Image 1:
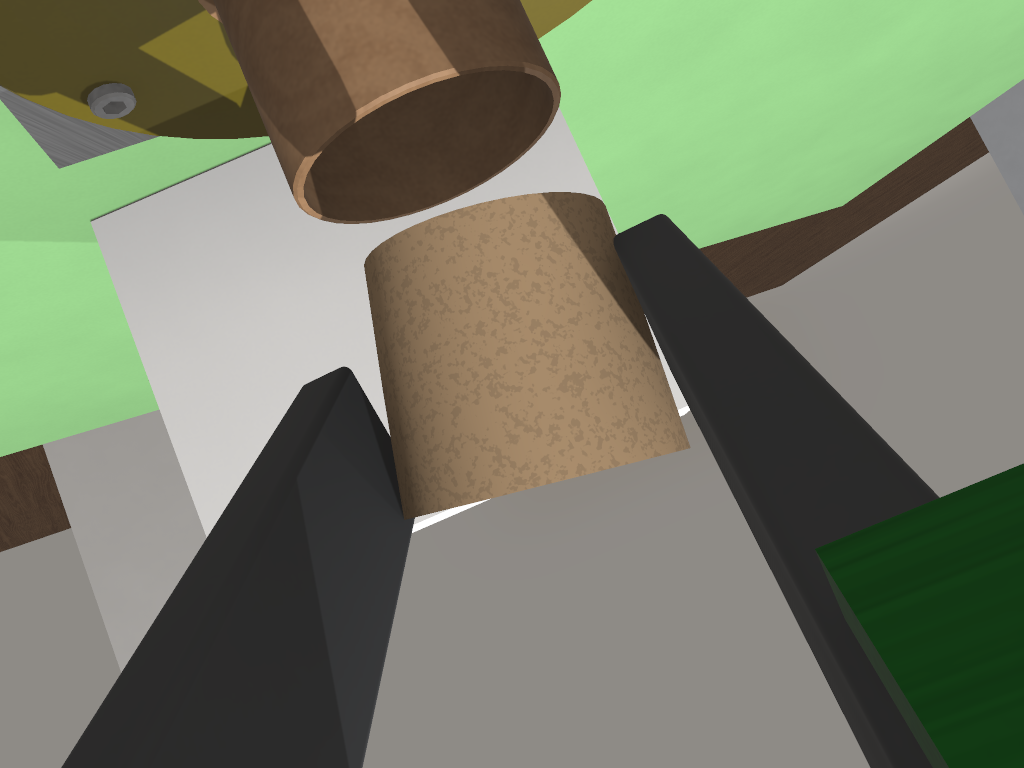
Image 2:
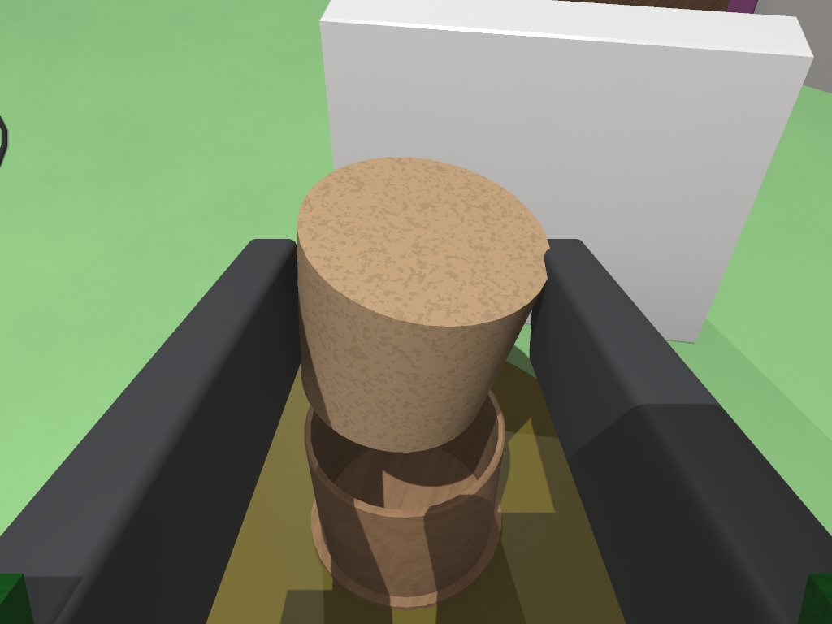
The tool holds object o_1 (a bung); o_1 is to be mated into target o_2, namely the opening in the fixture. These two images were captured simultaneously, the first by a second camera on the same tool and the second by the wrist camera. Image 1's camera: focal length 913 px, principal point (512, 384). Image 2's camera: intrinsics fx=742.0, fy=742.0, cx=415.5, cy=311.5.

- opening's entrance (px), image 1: (431, 153)
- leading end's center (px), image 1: (485, 241)
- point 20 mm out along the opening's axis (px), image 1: (492, 291)
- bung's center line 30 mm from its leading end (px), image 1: (543, 470)
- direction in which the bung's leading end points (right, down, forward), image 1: [-0.24, -0.96, 0.11]
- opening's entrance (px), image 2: (404, 424)
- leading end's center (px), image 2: (393, 373)
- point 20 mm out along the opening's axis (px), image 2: (403, 353)
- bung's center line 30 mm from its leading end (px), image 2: (424, 241)
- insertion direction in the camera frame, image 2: [0.00, 0.69, 0.73]
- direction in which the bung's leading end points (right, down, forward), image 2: [-0.17, 0.69, 0.71]
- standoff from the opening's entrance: 13 mm
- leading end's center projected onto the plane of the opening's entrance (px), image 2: (395, 419)
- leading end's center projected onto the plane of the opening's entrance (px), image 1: (445, 149)

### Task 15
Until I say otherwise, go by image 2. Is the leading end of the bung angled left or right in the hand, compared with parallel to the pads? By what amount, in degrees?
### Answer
left, 10°

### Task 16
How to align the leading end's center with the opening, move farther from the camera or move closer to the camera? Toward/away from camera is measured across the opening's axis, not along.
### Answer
closer

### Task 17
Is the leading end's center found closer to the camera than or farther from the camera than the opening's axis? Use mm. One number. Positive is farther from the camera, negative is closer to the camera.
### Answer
1

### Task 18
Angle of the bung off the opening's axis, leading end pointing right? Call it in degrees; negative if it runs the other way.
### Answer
-10

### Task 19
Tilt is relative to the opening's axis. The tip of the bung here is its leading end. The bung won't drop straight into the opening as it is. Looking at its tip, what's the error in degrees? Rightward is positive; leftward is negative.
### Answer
-10°

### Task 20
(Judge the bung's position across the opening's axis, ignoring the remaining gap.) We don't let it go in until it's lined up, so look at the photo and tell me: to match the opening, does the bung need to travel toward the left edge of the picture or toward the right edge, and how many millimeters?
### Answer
Toward the right edge, 2 mm

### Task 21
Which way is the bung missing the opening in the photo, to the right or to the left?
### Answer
It's missing it to the left.

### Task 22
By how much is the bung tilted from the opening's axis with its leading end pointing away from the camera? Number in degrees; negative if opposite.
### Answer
0

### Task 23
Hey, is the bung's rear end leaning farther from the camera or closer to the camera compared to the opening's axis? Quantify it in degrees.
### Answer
0°

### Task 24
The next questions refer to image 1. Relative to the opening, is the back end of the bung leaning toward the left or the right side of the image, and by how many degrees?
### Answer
Toward the left side, 9 degrees

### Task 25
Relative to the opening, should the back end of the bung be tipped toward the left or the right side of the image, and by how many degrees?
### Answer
Toward the right side, 9 degrees

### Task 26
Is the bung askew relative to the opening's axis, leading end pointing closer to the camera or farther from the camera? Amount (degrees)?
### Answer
closer, 2°
